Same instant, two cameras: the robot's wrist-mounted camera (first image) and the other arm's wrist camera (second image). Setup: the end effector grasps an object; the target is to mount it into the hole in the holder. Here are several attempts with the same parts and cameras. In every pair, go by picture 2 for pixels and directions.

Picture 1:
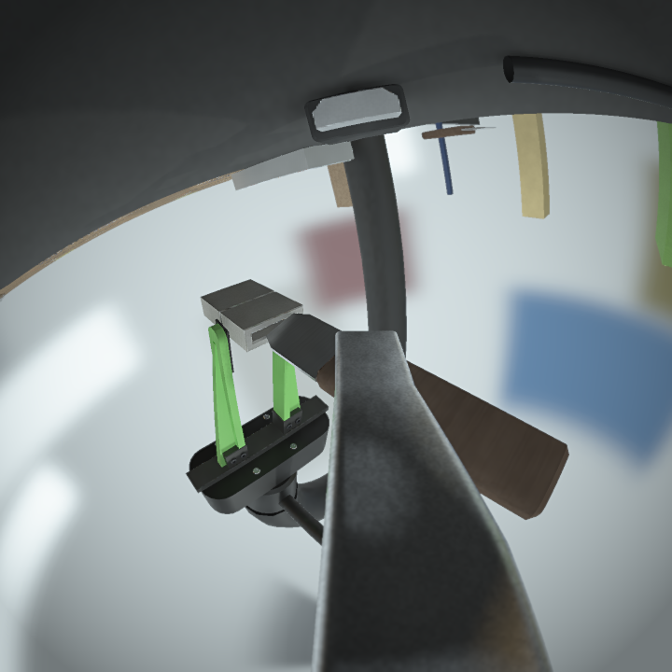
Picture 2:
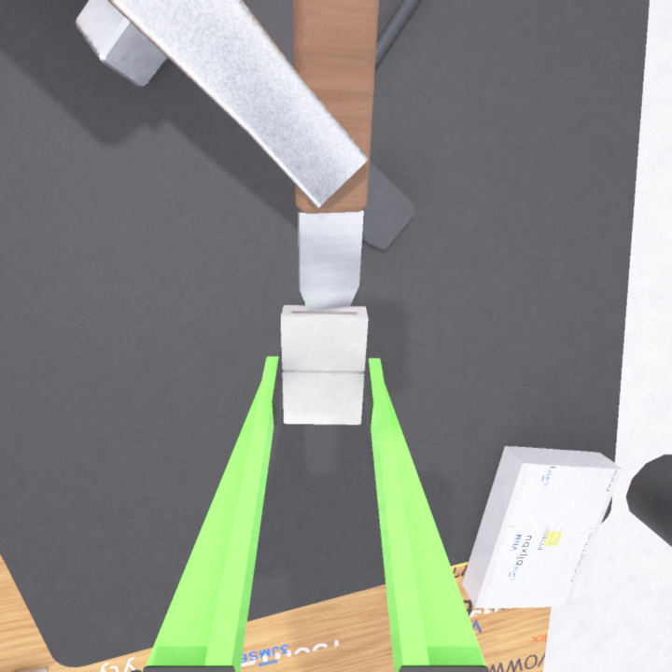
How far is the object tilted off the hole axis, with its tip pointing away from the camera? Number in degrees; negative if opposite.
0

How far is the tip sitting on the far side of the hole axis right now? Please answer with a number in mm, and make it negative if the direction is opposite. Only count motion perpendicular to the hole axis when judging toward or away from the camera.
1
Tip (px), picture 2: (329, 308)
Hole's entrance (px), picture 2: (324, 311)
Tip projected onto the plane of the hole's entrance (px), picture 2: (329, 310)
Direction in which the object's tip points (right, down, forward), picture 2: [-0.03, 0.90, 0.44]

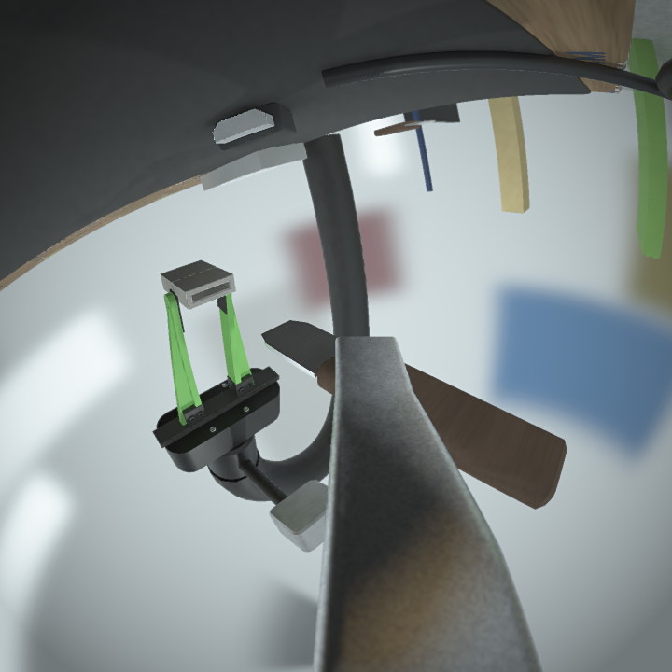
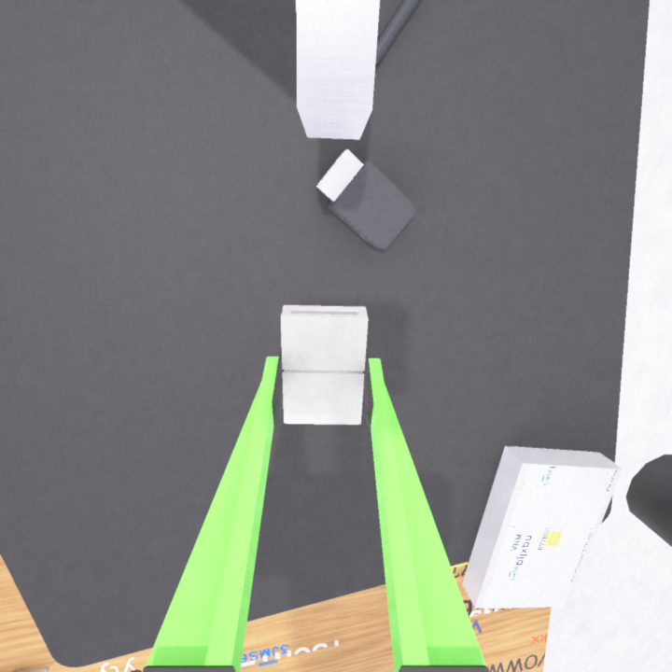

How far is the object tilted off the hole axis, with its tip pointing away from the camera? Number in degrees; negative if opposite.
0

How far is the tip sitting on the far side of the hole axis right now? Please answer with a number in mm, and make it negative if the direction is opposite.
-1
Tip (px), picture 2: (333, 138)
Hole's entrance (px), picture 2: (324, 311)
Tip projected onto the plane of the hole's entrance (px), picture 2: (329, 312)
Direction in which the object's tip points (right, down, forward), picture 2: [-0.04, 0.90, 0.44]

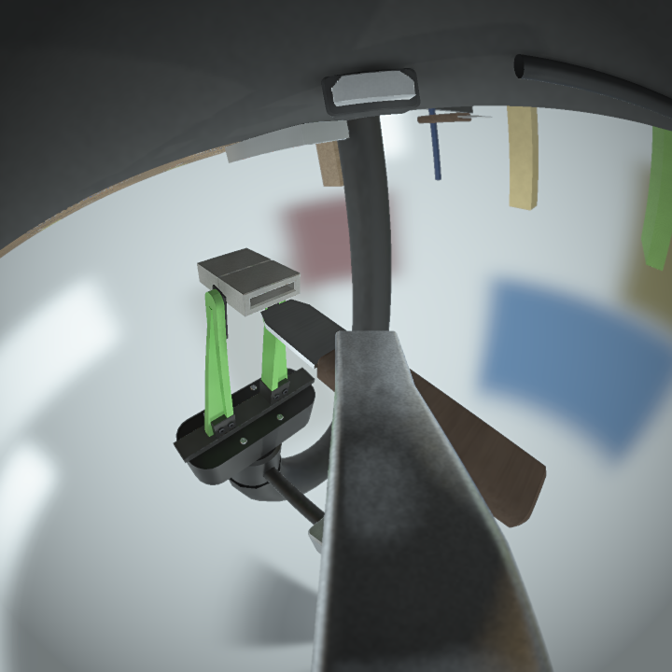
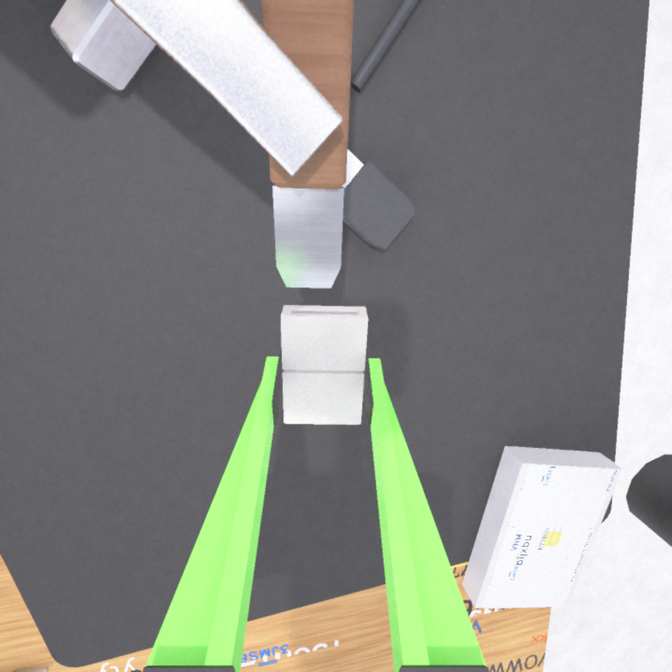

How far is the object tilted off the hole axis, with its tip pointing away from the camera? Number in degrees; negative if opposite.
6

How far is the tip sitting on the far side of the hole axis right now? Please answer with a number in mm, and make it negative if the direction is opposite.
0
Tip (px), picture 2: (308, 287)
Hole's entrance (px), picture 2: (324, 311)
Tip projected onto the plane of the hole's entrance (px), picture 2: (308, 310)
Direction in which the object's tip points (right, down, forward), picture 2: [-0.03, 0.85, 0.53]

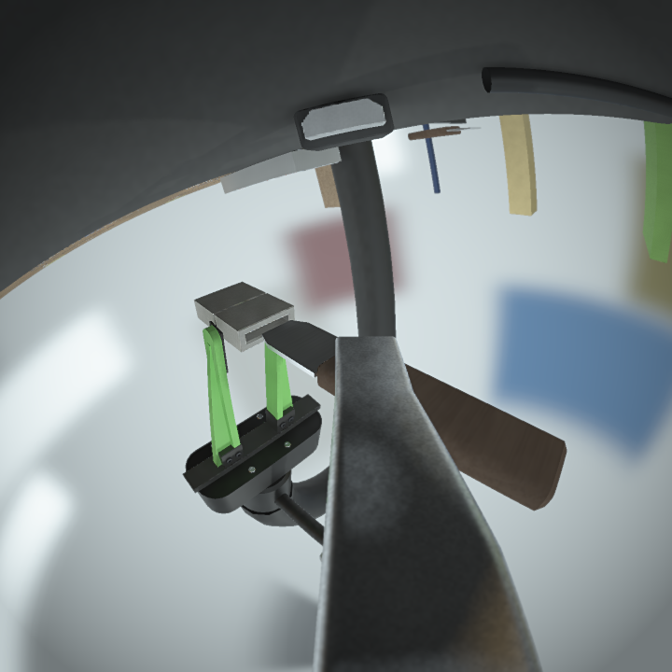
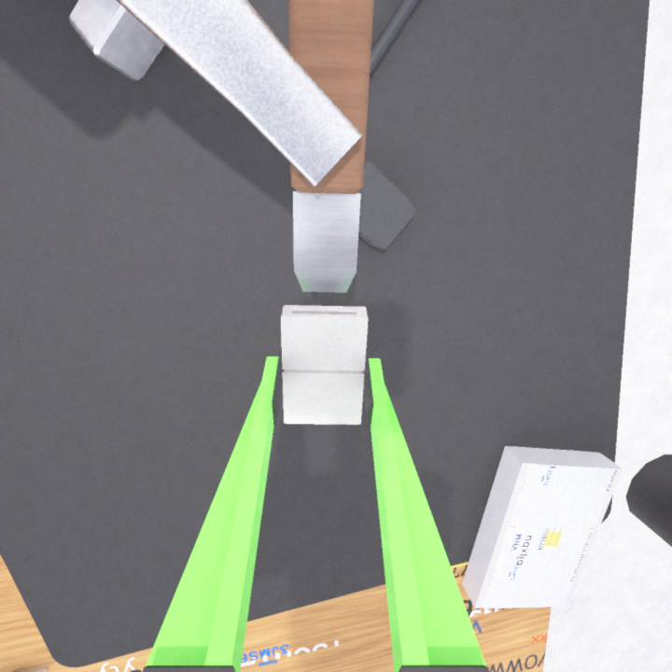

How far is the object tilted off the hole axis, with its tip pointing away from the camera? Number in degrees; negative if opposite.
0

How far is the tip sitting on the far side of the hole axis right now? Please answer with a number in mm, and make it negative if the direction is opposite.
3
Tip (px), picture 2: (324, 291)
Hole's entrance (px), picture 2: (324, 311)
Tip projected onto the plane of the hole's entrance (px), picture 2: (324, 308)
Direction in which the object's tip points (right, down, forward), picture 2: [-0.03, 0.90, 0.44]

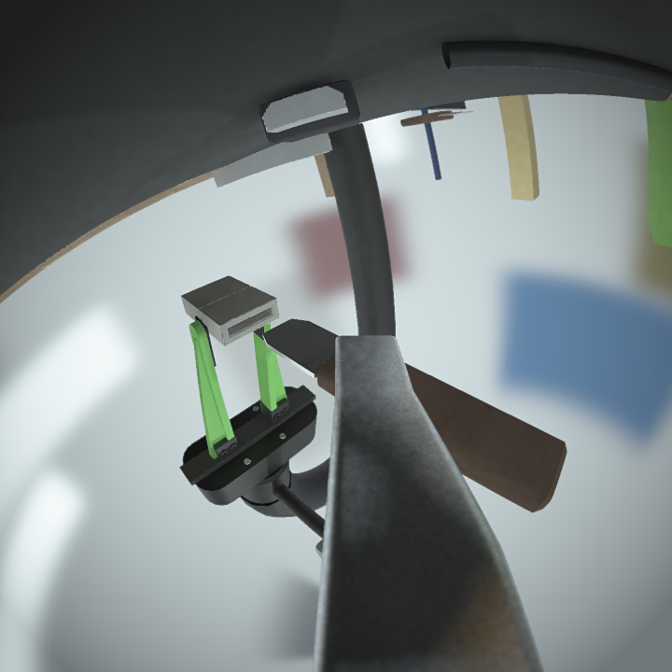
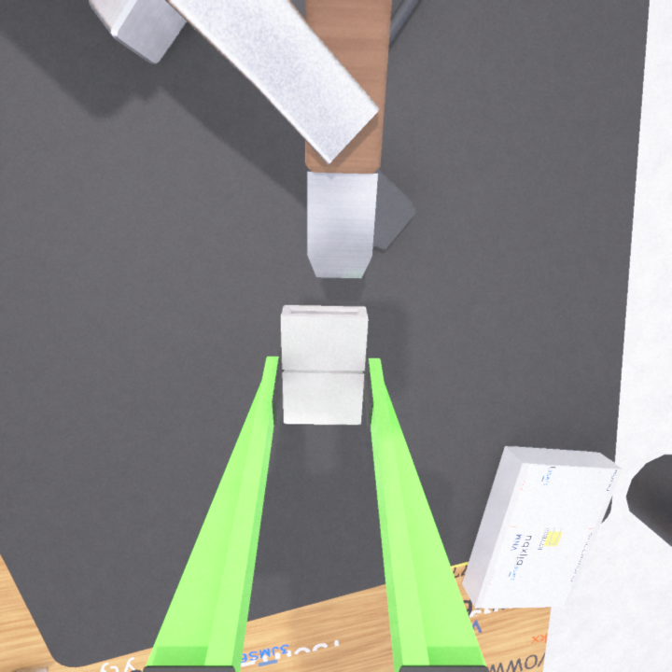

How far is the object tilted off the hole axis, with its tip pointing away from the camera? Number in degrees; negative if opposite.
0

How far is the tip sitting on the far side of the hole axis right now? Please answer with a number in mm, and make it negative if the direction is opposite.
0
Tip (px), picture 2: (338, 277)
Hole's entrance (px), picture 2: (324, 311)
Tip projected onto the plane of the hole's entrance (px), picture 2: (337, 311)
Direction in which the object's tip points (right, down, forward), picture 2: [-0.03, 0.90, 0.44]

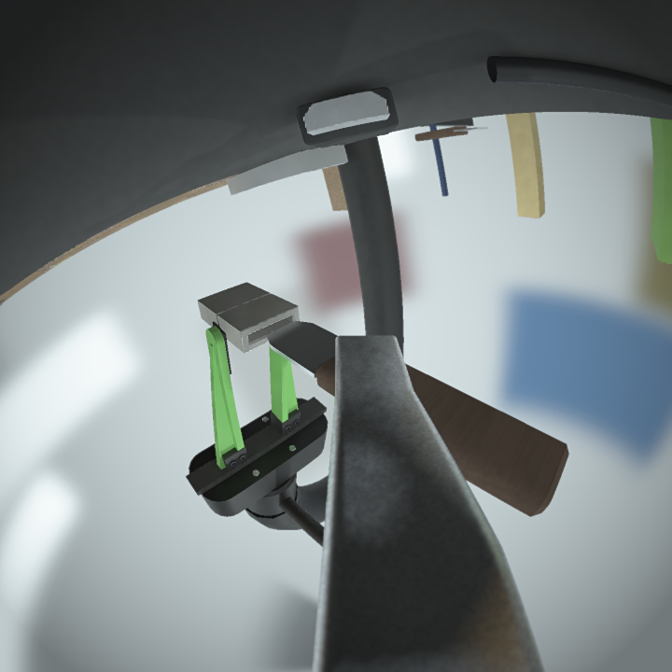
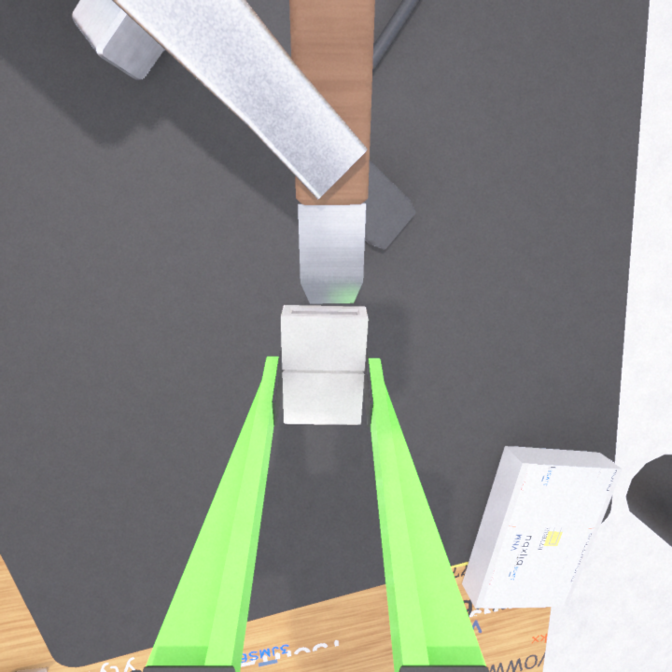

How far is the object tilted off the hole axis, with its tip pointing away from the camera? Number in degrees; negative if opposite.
-1

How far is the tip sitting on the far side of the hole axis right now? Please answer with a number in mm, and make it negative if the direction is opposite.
0
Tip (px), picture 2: (331, 302)
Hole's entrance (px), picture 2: (324, 311)
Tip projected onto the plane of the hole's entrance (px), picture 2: (331, 310)
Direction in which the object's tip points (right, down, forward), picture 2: [0.00, 0.90, 0.43]
